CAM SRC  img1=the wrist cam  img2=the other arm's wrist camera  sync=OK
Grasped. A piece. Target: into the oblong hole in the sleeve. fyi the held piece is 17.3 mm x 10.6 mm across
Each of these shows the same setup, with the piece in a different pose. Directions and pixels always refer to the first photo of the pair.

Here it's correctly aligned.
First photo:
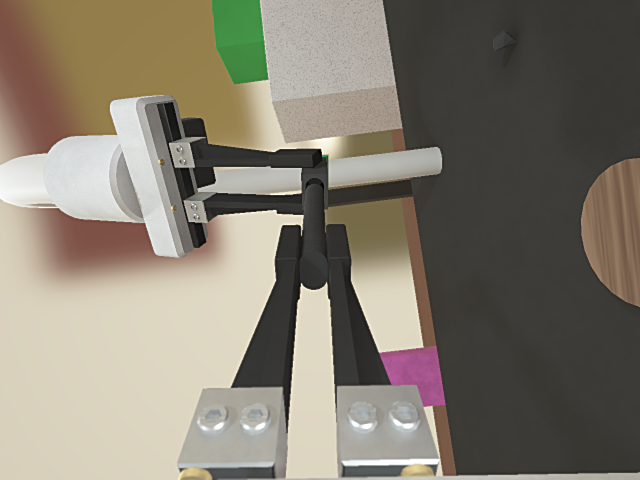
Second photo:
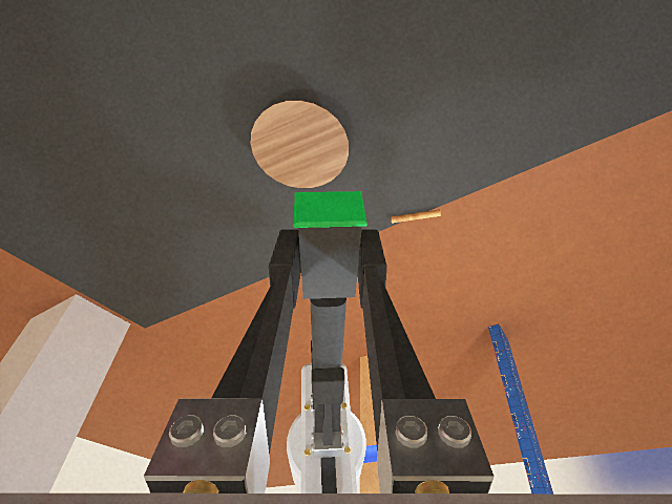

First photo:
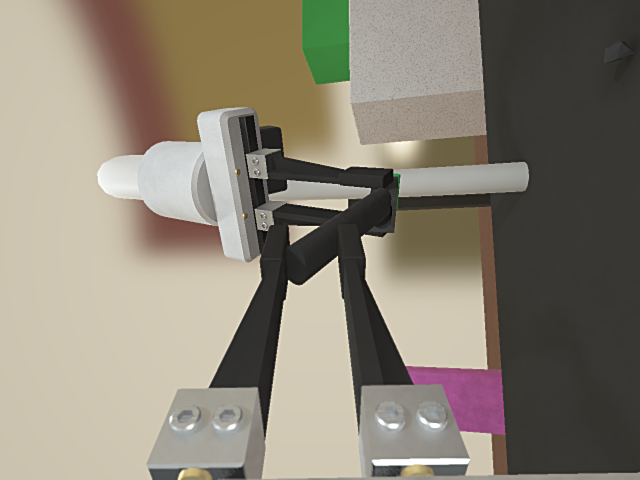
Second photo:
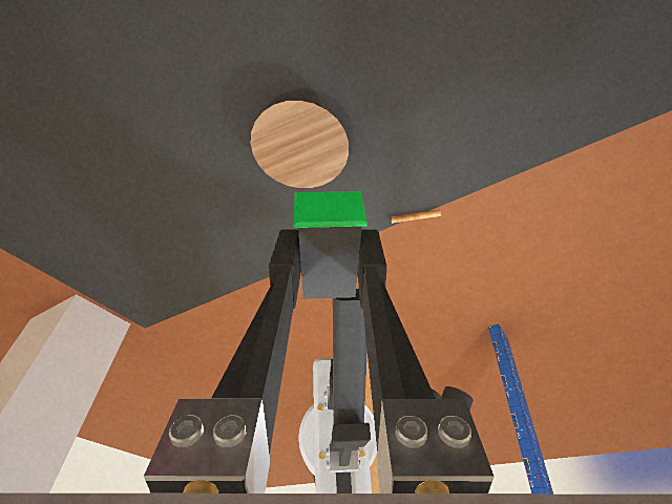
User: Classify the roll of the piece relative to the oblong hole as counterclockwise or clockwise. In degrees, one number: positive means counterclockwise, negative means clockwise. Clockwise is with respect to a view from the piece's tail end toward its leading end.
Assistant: 0
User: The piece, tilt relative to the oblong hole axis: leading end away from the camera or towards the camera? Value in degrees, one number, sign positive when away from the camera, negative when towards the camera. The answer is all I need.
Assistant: -1
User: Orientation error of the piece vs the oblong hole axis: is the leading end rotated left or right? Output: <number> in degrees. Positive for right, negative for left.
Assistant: 22
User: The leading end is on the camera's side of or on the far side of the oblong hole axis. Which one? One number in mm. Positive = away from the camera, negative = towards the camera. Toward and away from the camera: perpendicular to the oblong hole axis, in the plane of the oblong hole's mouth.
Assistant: -10.6
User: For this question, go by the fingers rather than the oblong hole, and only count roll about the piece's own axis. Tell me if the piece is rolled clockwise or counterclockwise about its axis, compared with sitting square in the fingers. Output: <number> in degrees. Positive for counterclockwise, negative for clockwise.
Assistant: 0
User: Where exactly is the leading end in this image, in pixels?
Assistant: (382,202)
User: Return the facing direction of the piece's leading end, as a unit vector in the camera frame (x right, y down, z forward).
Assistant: [0.55, -0.39, 0.74]

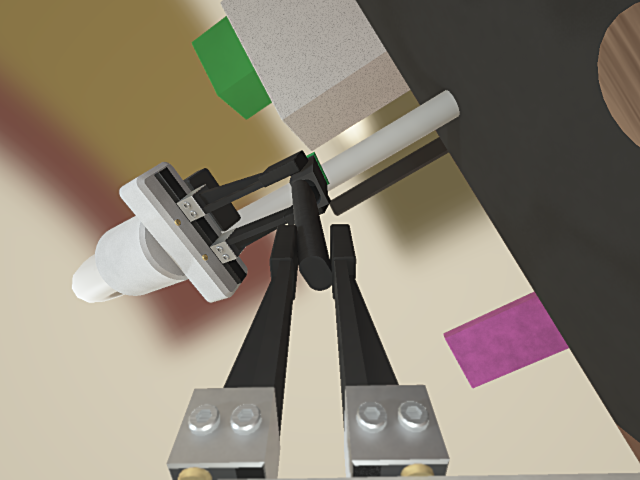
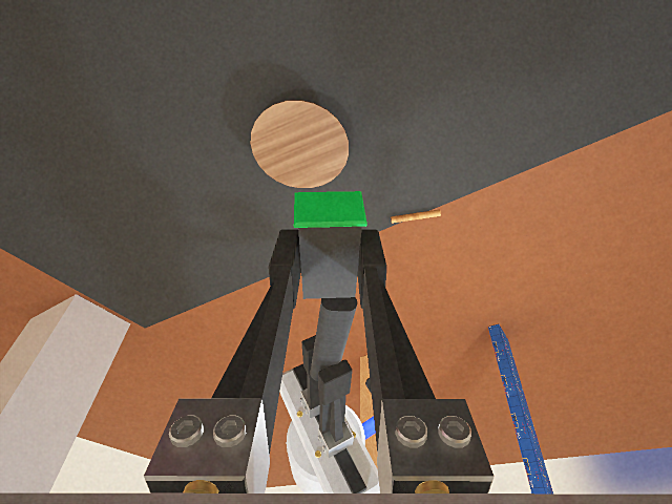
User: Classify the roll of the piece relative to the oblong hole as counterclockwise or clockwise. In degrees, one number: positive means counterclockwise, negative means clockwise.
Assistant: 2
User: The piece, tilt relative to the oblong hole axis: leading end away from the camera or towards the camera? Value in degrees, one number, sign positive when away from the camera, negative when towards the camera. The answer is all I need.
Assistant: -3
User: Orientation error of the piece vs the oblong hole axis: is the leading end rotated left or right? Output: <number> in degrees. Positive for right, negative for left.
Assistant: -6
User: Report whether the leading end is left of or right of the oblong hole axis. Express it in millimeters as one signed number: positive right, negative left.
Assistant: -3.5
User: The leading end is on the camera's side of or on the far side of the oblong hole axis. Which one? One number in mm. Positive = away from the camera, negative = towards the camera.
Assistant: -3.9
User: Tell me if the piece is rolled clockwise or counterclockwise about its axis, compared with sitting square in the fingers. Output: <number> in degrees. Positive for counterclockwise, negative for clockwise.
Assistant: 26
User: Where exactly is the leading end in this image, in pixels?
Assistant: (303,193)
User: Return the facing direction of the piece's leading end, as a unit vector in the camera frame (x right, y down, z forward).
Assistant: [-0.10, -0.50, 0.86]

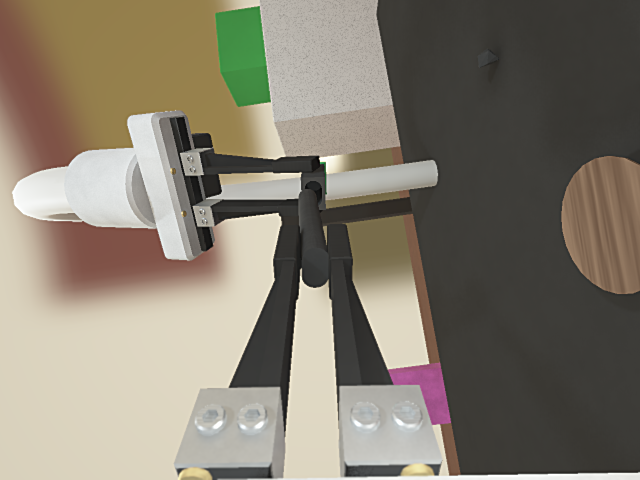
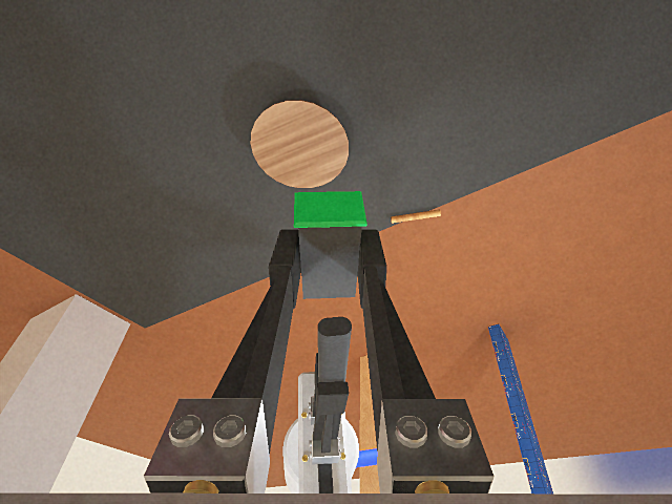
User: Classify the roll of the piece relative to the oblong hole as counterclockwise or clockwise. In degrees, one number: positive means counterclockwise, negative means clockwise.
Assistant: -3
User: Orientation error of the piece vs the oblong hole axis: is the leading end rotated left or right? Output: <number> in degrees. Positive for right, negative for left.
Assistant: -4
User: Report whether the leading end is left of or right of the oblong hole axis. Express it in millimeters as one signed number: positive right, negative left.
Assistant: -3.4
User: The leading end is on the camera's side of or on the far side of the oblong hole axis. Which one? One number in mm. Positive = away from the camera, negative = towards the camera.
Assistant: -2.9
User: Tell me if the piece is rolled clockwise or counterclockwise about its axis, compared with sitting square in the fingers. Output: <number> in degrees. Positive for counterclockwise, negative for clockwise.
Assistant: -2
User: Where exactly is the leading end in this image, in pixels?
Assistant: (307,203)
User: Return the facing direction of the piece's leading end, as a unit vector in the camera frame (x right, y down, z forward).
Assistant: [-0.07, -0.41, 0.91]

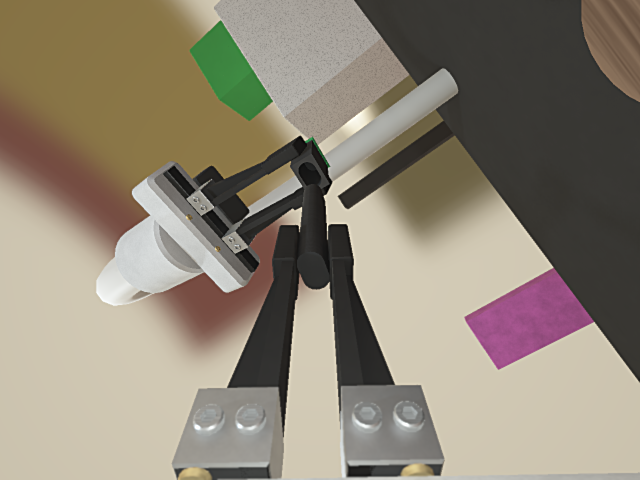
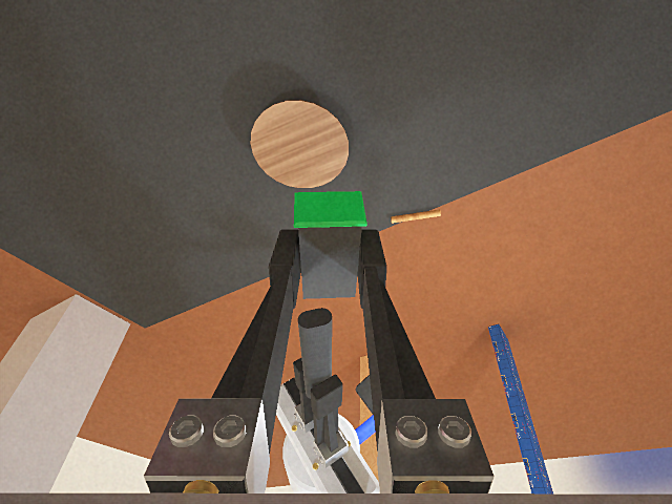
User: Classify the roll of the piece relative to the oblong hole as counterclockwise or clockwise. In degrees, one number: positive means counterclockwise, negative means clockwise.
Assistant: -12
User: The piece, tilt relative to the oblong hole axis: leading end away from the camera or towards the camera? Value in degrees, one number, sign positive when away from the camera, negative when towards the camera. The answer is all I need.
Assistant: 1
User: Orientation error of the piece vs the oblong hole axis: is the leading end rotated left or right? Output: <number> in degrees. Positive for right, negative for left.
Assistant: 0
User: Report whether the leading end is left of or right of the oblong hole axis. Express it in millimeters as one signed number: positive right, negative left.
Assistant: 3.1
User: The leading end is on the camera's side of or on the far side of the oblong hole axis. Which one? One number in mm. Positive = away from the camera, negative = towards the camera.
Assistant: 5.8
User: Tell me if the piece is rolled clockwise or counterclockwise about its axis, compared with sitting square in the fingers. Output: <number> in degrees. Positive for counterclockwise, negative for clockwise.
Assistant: 18
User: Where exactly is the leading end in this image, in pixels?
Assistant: (314,198)
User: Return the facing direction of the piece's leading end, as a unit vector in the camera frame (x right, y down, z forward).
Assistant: [-0.01, -0.46, 0.89]

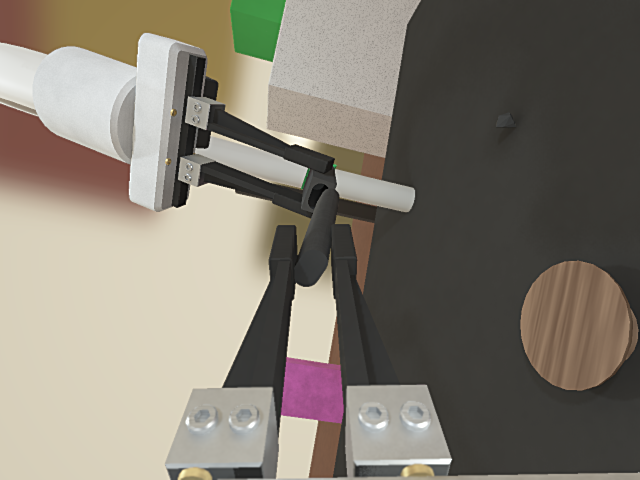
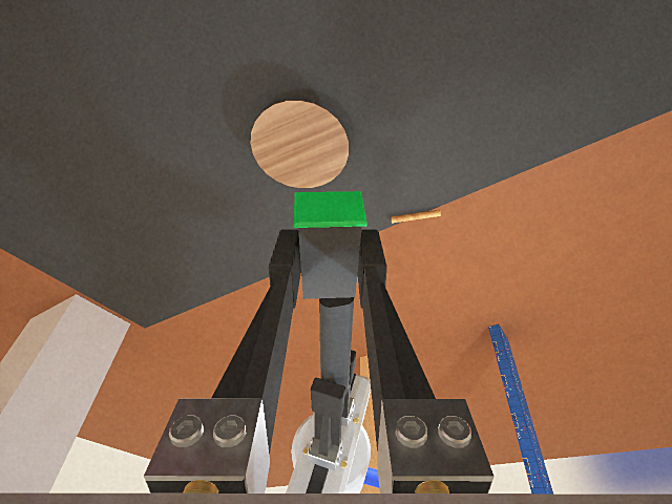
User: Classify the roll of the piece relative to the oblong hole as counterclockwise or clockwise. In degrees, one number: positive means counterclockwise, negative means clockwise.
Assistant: -10
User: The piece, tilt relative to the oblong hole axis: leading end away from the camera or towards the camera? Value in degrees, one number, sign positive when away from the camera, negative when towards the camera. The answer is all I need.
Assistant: 3
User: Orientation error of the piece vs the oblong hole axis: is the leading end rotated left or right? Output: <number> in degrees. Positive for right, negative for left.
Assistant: 6
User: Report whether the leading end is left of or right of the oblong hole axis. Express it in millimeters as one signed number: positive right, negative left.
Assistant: 5.3
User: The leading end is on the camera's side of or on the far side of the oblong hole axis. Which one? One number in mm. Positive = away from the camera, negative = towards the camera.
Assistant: -2.5
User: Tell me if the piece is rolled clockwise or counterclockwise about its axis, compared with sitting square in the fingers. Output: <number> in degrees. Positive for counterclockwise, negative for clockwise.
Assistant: -31
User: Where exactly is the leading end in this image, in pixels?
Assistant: (327,201)
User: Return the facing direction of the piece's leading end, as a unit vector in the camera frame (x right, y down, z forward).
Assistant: [0.10, -0.42, 0.90]
